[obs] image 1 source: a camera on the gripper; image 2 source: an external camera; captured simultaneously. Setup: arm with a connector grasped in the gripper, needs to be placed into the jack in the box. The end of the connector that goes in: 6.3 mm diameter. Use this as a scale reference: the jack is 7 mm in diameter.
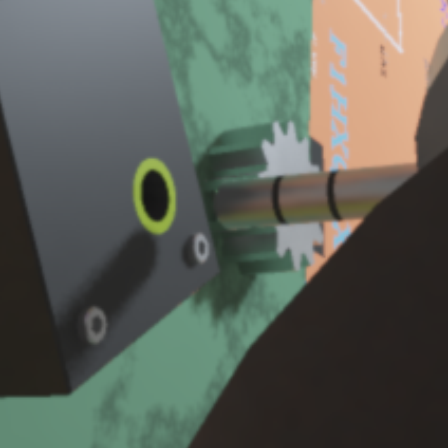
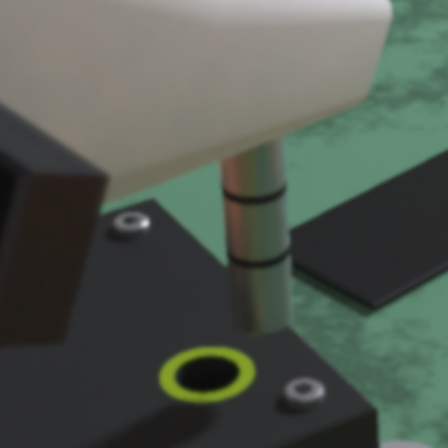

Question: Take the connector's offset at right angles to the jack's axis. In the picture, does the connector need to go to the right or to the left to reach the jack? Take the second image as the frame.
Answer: It needs to go to the left.
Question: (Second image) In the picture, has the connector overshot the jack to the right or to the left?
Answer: It has overshot to the right.
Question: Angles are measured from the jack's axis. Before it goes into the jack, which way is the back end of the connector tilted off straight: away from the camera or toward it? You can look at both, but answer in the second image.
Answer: The back end is tilted 2° toward the camera.
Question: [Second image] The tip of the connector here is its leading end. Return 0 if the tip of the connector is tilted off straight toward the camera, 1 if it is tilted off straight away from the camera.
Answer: 1
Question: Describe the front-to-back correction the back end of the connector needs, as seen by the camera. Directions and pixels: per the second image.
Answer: Leaning away from the camera
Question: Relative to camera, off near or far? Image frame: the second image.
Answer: Near
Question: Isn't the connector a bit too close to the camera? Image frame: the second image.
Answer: Yes
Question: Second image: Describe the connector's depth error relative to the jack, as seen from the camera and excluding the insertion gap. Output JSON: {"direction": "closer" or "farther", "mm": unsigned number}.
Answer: {"direction": "closer", "mm": 1}
